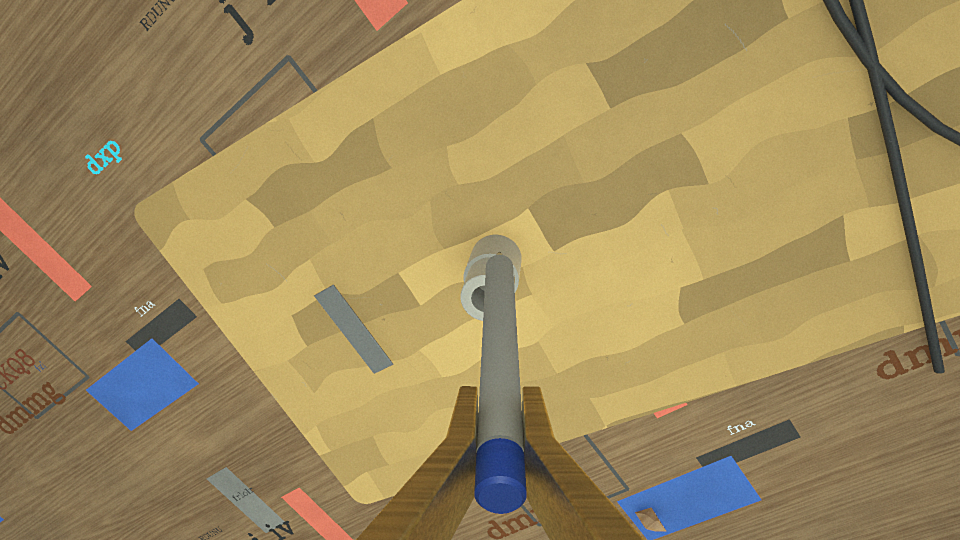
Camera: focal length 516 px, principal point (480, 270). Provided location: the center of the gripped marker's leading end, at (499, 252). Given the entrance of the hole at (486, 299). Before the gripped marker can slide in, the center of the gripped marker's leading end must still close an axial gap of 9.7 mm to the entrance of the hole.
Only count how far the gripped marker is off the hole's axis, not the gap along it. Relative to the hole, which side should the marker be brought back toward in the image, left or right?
Left
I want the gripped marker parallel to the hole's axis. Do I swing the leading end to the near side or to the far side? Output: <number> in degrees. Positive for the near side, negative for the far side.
-1
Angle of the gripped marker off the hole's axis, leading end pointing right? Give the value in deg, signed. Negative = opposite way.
-6
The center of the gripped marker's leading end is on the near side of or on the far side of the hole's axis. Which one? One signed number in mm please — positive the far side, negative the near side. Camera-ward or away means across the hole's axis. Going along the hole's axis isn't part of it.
-29.4
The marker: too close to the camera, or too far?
Too close
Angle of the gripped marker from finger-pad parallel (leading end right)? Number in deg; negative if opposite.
0
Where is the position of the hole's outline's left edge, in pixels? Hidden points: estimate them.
(471, 295)
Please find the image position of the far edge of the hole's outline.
(482, 311)
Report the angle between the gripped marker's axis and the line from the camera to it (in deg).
24
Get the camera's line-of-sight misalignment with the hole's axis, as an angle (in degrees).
28
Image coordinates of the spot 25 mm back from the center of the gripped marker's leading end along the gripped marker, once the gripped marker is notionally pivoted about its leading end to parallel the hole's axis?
(493, 275)
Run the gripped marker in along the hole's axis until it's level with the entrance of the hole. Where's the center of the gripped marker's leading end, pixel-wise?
(501, 245)
